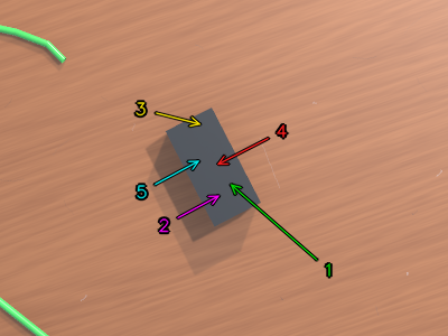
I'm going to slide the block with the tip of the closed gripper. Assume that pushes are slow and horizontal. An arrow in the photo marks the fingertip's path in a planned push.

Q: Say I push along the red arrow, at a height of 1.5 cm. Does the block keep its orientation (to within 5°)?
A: Yes.
